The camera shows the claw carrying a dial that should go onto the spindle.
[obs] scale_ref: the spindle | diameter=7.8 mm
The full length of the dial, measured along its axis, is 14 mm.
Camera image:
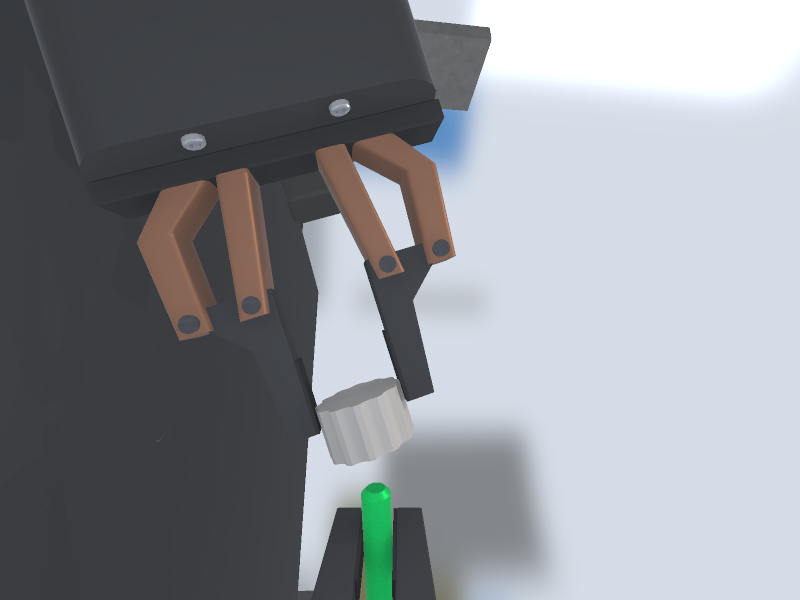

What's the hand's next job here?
Swing the dial's tail end 15 degrees to the right and 4 degrees toward the viewer, pivoting on its leading end. Shift the dial 5.0 mm toward the viewer. Then slide it straight on.
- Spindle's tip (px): (375, 487)
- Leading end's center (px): (373, 441)
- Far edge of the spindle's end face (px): (375, 482)
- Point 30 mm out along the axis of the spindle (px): (370, 374)
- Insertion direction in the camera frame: [0.04, 1.00, 0.07]
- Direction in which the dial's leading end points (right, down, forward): [0.30, 0.95, 0.02]
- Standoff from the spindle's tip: 10.0 mm
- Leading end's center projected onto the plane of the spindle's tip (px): (374, 477)
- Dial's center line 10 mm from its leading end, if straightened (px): (371, 406)
